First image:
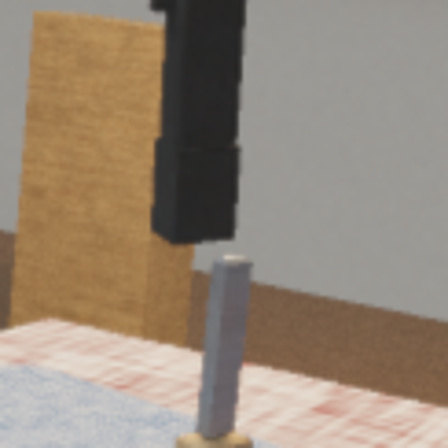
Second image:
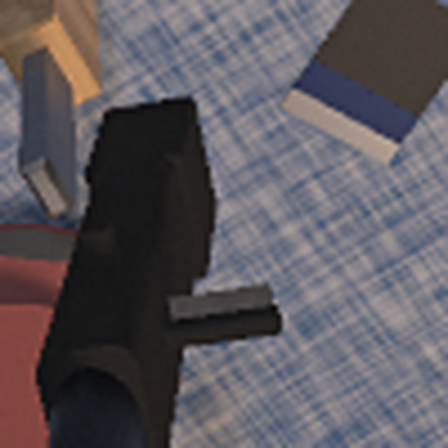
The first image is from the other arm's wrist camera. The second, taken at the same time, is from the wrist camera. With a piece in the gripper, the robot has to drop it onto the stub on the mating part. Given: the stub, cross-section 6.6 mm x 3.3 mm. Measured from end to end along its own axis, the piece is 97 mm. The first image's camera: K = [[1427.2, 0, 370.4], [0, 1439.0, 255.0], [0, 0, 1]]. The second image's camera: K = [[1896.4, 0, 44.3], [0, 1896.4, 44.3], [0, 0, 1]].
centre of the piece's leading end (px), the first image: (192, 235)
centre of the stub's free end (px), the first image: (233, 256)
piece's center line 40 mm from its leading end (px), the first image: (205, 9)
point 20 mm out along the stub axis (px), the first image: (245, 140)
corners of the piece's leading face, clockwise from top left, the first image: (148, 230), (211, 223), (236, 239), (172, 247)
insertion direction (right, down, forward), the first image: [-0.12, 0.98, 0.18]
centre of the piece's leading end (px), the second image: (161, 159)
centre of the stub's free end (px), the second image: (48, 191)
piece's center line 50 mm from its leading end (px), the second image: (108, 391)
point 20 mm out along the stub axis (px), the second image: (48, 288)
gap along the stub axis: 1 mm
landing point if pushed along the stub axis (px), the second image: (160, 154)
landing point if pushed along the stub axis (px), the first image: (192, 242)

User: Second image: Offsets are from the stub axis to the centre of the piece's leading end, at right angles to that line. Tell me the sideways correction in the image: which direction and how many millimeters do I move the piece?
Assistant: Left, 12 mm

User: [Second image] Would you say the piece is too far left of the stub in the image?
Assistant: No

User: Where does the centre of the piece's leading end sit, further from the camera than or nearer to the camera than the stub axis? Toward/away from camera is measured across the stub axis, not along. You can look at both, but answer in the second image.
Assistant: nearer

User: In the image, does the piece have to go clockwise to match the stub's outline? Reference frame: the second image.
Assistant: No.

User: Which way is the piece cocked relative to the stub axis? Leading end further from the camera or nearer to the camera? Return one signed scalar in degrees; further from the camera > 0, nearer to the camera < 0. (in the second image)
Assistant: 5

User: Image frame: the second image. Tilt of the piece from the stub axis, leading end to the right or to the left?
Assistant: right

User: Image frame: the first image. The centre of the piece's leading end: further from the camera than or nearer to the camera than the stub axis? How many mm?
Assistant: further, 10 mm

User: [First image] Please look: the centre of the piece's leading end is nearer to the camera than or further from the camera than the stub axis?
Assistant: further
